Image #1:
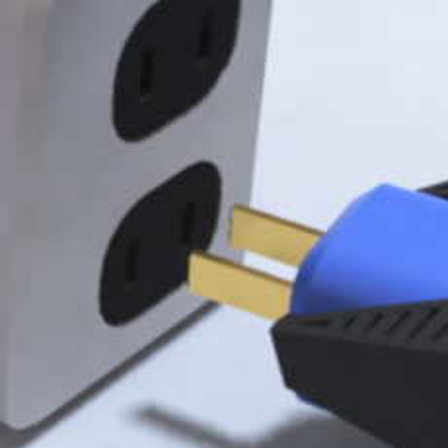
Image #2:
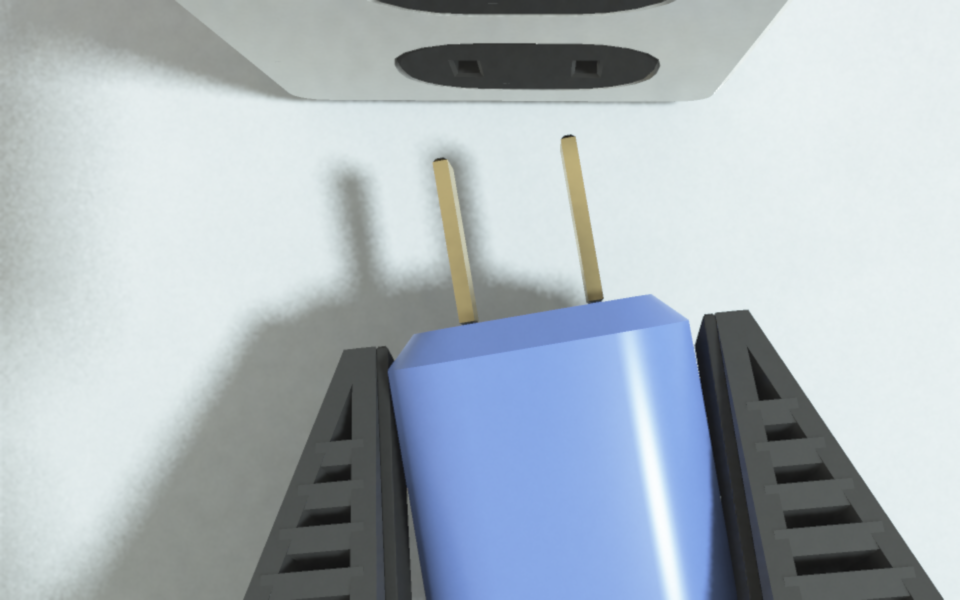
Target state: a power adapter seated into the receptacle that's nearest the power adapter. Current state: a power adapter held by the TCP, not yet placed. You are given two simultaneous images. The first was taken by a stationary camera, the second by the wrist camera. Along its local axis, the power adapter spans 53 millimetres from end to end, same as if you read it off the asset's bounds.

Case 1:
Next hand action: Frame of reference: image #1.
Swing the power adapter's rear end 8.1° toward the bottom of the picture and 7.3° nearer to the camera, pivoting on its tip. Move the power adapter 2.9 mm toward the bottom of the picture and 5.1 mm further from the camera. Then slide it straight in.
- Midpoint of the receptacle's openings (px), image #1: x=161, y=244
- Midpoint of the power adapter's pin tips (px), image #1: x=210, y=246
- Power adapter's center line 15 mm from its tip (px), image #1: x=311, y=280
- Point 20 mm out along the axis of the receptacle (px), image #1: x=278, y=304
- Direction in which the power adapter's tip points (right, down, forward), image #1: [-0.82, -0.29, 0.50]
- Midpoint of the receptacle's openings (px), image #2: x=526, y=69
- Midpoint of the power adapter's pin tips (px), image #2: x=504, y=151
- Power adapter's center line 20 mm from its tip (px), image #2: x=538, y=347
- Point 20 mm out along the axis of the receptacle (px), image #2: x=523, y=258
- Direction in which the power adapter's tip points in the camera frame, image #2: [-0.17, -0.99, 0.04]
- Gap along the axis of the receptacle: 9.5 mm
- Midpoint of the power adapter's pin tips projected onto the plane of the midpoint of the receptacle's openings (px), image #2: x=506, y=56
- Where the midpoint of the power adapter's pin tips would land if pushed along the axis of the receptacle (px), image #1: x=155, y=217
